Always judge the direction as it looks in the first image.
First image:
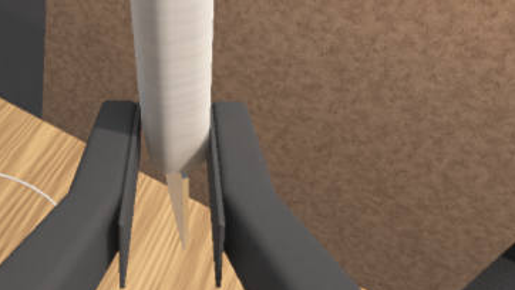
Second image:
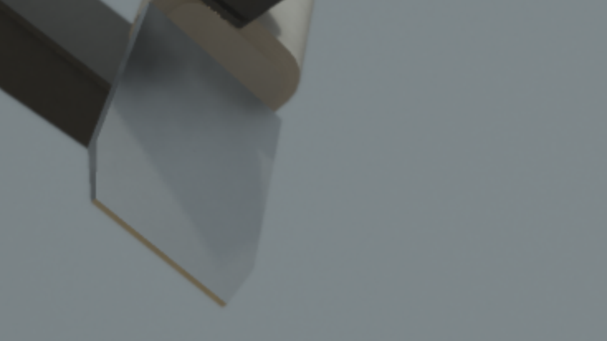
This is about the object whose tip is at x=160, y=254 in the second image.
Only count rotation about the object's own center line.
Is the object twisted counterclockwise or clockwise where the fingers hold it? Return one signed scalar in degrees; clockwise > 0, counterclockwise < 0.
-15
